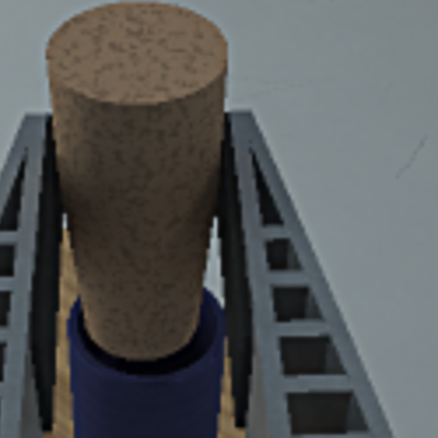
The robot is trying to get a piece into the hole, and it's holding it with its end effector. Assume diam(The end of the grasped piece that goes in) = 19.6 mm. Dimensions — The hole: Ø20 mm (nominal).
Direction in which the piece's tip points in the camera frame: [-0.01, 0.73, 0.68]
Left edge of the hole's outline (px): (77, 321)
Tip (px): (141, 317)
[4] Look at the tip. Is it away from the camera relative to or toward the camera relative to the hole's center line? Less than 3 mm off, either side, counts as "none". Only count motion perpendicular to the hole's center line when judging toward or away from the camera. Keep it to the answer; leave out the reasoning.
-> none
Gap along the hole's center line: 2 mm
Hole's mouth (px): (147, 322)
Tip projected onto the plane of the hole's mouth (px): (141, 327)
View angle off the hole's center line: 42 degrees
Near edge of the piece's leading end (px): (141, 359)
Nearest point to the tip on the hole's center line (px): (147, 312)
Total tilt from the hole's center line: 1 degree
